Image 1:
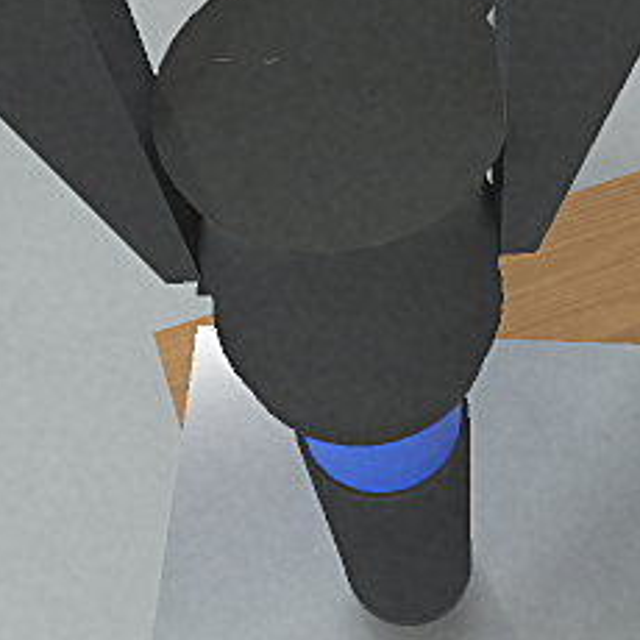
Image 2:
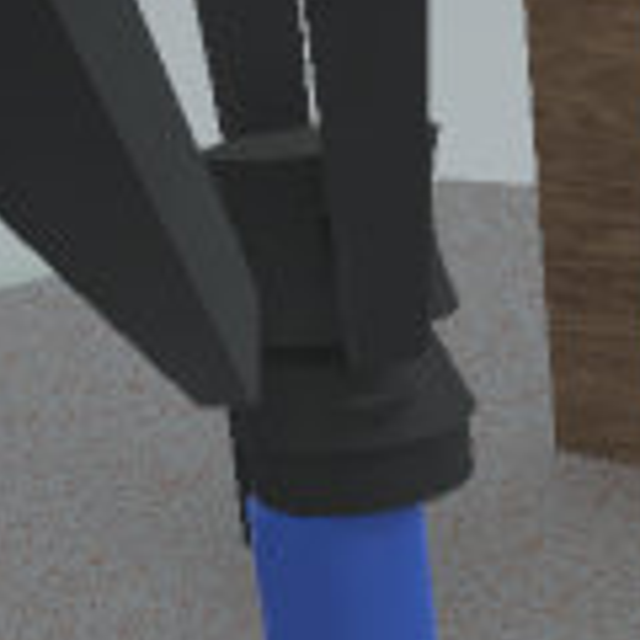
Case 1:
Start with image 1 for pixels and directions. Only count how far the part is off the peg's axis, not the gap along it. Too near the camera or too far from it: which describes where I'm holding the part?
Too near the camera.
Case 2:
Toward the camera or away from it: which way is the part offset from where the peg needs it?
Toward
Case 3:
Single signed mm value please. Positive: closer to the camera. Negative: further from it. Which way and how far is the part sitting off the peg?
5
